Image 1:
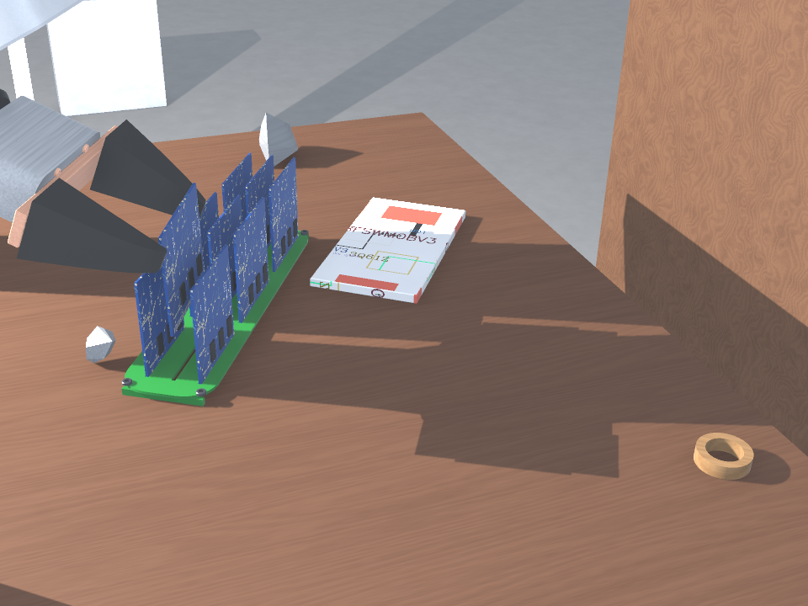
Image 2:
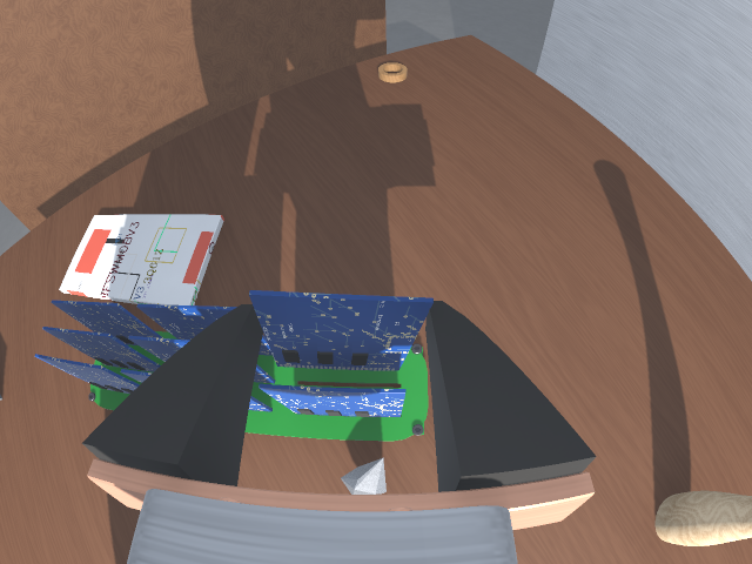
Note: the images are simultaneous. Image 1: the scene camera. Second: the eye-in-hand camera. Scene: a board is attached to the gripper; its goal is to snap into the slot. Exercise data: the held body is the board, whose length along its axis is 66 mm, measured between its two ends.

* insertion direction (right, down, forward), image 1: [-0.02, 0.86, 0.51]

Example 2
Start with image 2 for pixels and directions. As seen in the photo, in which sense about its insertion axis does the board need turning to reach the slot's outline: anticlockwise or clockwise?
clockwise

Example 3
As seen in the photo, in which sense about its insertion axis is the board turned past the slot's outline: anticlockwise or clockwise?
anticlockwise

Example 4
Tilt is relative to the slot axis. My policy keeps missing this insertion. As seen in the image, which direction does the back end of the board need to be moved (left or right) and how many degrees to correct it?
Left, 8 degrees
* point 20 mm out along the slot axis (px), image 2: (344, 375)
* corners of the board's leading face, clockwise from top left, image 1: (202, 278), (204, 279), (173, 336), (170, 335)
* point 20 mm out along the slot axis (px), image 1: (188, 325)
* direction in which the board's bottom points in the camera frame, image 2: [-0.10, 0.52, 0.85]
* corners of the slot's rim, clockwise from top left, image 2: (297, 380), (401, 383), (401, 387), (296, 384)

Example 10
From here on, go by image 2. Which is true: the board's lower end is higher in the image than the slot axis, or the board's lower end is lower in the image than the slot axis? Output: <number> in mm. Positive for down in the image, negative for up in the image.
-0.4

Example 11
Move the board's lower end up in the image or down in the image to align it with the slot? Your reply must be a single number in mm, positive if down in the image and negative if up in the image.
0.4
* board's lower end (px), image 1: (188, 306)

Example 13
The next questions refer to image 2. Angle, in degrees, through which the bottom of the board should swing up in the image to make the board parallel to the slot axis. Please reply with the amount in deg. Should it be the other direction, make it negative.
3

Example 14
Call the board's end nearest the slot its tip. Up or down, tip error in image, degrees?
Down 3°
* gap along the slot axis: 31.7 mm
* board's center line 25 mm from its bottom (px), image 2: (339, 347)
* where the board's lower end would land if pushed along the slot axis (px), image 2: (345, 383)
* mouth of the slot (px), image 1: (191, 354)
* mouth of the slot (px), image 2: (348, 384)
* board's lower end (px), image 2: (338, 367)
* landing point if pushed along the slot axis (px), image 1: (192, 352)

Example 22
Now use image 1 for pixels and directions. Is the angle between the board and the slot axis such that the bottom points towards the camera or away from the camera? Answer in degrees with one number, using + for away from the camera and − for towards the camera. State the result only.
8

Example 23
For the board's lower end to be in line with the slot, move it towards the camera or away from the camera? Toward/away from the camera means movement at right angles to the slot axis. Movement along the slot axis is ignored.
towards
